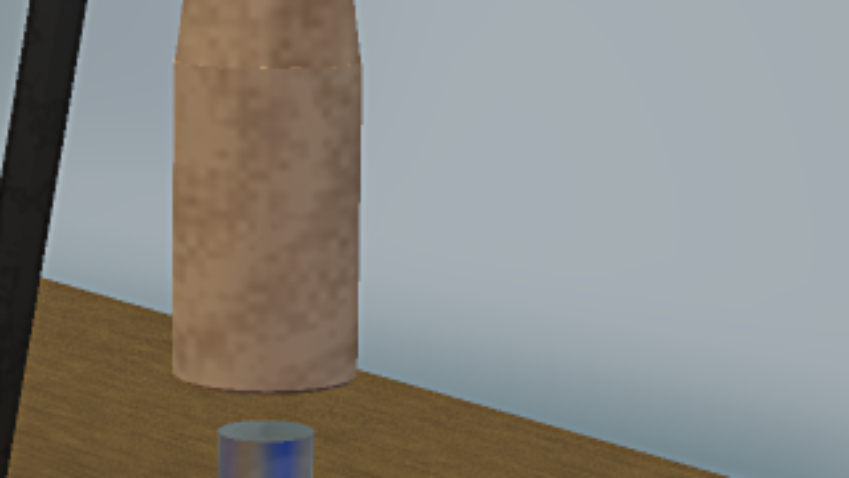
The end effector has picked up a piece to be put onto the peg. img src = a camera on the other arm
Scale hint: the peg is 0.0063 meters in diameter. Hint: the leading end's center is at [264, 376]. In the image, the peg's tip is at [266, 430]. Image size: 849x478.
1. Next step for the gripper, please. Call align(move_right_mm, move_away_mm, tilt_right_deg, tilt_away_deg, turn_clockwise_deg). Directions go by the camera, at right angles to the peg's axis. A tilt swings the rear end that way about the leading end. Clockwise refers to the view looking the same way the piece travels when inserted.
align(0.1, 0.1, 0, 0, 0)
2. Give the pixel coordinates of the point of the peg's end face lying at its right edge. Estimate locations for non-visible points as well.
[314, 431]
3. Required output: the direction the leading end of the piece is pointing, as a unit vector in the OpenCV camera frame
[-0.01, 0.99, 0.17]
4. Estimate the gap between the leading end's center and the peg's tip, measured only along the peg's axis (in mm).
3.7 mm
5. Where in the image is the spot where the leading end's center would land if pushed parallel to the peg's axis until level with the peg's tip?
[264, 431]
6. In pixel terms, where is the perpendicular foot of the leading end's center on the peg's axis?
[266, 375]
